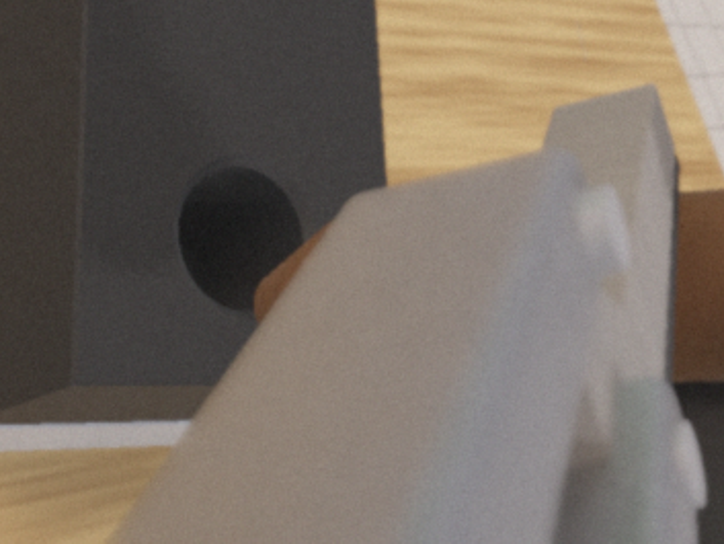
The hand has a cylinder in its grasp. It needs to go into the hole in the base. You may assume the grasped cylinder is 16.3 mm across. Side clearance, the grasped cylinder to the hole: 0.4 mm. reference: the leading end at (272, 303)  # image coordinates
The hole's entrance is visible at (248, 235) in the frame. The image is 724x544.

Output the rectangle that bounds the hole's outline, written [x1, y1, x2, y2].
[184, 163, 308, 308]
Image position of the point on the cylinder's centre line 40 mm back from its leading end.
(616, 287)
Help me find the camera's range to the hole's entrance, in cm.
17.4 cm
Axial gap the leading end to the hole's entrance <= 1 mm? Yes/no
no
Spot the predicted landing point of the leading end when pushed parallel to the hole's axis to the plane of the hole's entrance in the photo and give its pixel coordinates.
(190, 333)
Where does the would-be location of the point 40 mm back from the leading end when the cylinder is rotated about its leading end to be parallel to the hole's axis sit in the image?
(544, 204)
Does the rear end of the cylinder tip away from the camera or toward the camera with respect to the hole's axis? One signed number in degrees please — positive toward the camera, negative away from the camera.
-11
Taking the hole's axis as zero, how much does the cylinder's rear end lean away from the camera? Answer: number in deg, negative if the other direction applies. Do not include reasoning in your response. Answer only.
+11
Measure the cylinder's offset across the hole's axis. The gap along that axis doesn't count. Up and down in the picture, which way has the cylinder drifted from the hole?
Down
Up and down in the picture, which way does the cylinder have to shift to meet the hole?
Up
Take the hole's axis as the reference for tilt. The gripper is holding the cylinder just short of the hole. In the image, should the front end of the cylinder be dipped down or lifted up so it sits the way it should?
down
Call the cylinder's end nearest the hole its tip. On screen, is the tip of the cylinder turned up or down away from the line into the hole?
up
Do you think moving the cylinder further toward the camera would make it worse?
Yes
